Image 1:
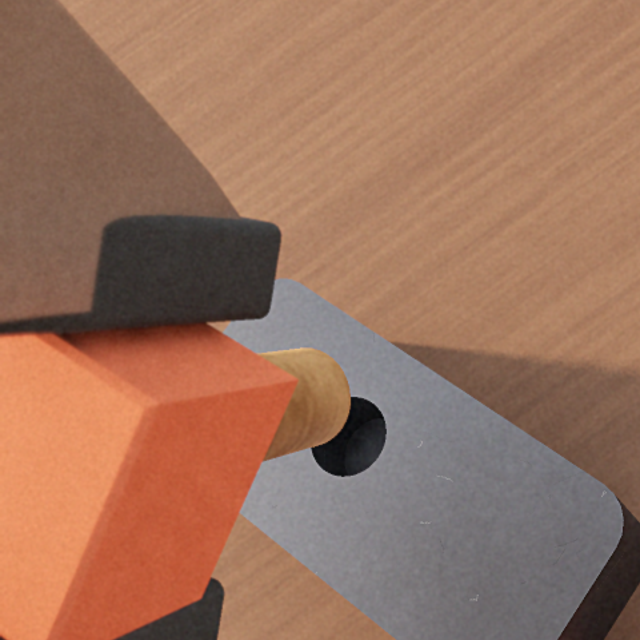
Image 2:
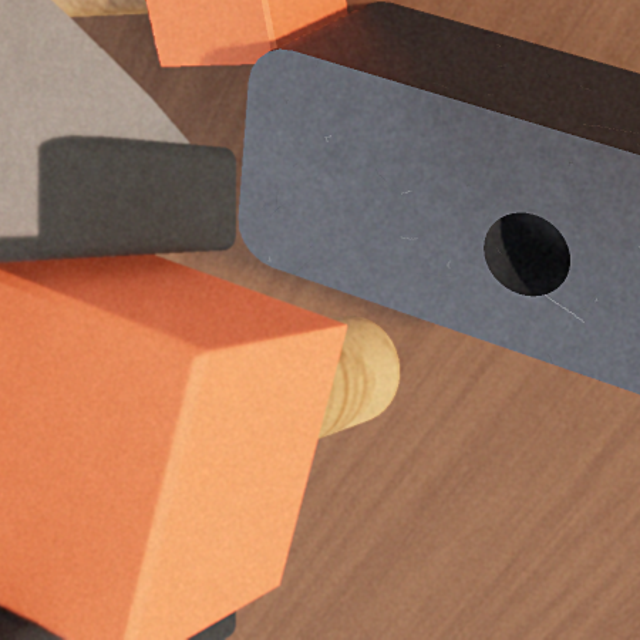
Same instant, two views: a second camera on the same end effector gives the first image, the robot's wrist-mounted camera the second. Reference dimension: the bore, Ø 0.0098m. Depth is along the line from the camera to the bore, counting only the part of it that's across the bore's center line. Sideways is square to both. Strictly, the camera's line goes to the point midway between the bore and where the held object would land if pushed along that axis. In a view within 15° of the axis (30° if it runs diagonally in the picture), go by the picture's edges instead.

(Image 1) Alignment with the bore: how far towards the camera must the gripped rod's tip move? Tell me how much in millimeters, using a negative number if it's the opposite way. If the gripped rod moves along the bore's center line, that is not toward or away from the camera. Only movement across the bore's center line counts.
-7
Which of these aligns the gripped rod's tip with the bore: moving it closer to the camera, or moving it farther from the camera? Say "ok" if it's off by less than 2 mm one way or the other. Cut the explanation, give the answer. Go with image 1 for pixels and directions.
farther
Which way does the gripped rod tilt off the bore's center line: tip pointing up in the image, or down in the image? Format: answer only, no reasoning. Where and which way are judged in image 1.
up
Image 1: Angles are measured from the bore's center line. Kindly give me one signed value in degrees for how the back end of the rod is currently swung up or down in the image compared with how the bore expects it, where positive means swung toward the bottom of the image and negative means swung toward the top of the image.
+21°
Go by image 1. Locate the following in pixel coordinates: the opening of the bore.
[348, 436]
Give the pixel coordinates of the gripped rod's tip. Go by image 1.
[306, 397]
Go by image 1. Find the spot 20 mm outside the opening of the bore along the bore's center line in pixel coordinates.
[273, 391]
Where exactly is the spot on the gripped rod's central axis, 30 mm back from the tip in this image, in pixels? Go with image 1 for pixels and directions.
[75, 445]
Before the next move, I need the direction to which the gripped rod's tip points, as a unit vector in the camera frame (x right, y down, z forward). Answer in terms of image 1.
[0.32, 0.00, 0.95]
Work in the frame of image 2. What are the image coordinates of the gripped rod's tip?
[351, 369]
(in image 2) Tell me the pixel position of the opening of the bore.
[526, 255]
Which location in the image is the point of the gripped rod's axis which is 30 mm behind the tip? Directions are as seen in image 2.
[120, 431]
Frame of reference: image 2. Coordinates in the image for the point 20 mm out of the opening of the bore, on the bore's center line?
[456, 344]
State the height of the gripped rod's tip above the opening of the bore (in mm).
26 mm
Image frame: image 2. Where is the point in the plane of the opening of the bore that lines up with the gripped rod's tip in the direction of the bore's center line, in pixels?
[461, 248]
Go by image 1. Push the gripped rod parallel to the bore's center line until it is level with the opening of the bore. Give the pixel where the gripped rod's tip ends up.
[401, 455]
